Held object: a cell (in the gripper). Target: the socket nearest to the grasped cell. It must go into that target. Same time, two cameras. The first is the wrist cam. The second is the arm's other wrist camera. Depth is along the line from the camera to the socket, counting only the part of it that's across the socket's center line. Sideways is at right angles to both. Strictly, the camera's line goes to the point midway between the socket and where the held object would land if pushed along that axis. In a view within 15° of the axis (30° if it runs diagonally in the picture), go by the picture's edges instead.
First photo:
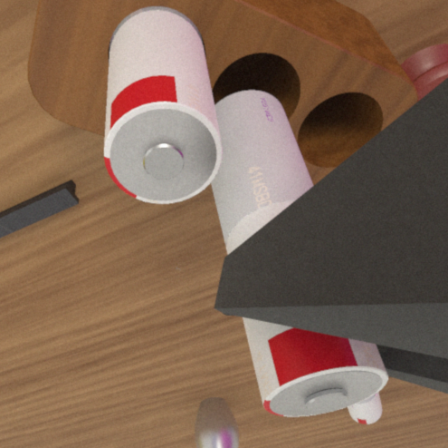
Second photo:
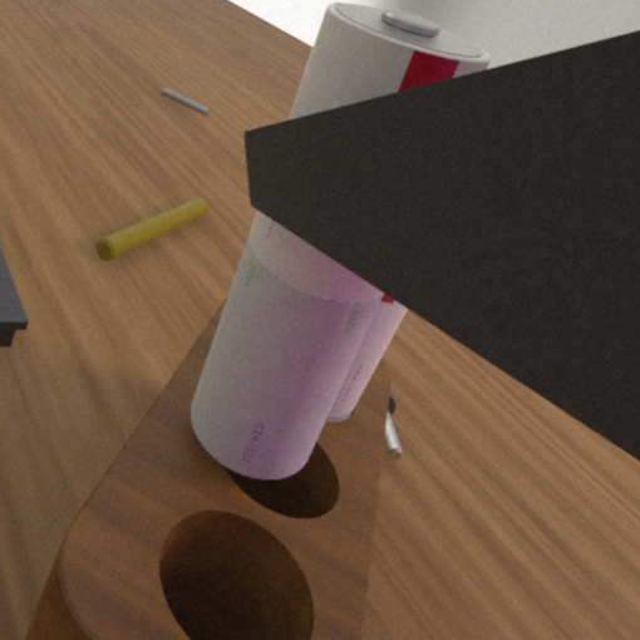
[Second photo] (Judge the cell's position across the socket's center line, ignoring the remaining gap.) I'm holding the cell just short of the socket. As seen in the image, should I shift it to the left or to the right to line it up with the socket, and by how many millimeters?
To the right, 6.5 mm
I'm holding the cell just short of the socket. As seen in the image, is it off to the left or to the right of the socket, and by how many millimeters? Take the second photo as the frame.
To the left, 6.5 mm
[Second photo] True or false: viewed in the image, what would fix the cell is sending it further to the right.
True
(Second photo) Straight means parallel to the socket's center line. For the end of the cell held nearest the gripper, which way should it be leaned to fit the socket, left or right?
right
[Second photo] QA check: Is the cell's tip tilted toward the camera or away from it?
The tip is tilted 6° away from the camera.
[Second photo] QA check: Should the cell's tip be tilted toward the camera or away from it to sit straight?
The tip should be tilted 6° toward the camera.
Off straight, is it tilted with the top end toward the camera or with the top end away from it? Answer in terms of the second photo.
Top toward
